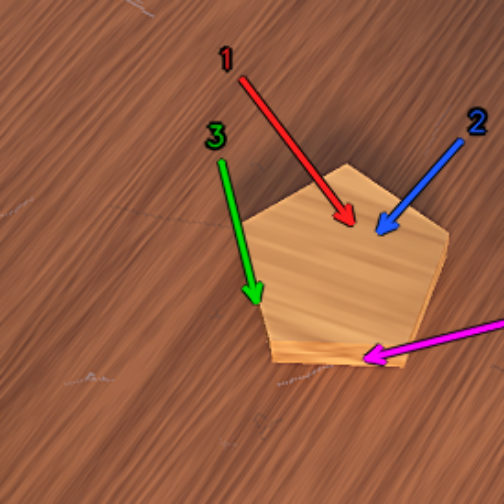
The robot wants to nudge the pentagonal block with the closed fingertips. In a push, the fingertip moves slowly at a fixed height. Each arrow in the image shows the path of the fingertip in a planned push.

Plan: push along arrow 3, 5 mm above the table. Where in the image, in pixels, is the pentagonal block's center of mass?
(342, 271)

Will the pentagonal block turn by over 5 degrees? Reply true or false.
true
